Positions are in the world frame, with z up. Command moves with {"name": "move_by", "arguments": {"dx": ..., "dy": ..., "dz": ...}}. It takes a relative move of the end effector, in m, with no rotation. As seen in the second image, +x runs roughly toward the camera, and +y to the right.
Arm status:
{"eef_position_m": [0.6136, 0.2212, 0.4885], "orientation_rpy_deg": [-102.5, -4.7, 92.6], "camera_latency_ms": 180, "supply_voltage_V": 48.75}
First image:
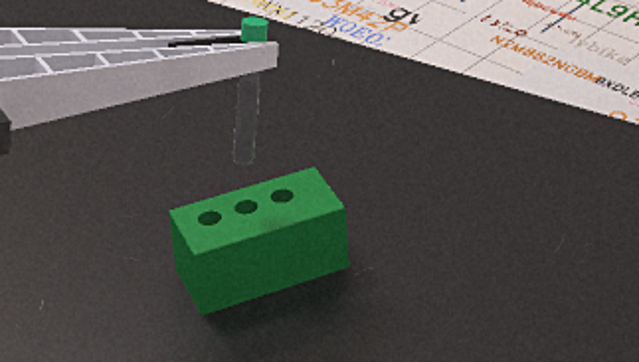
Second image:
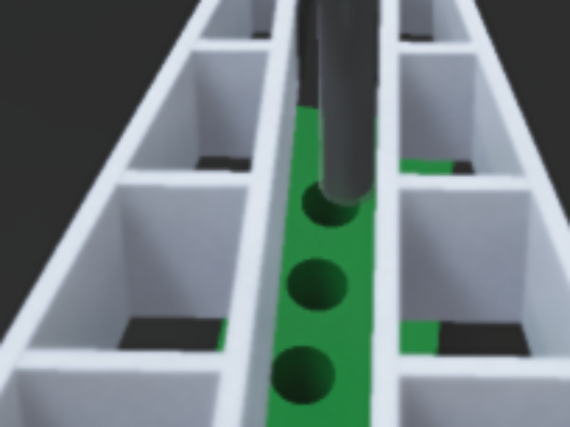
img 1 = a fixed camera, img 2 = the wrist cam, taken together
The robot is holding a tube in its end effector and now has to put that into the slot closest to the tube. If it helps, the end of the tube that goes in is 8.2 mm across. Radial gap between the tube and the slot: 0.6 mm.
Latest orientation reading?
[-102.5, -4.7, 92.6]
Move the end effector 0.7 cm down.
{"name": "move_by", "arguments": {"dx": 0.0000, "dy": 0.0000, "dz": -0.0070}}
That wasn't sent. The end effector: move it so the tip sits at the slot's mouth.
{"name": "move_by", "arguments": {"dx": -0.0006, "dy": -0.0031, "dz": -0.0242}}
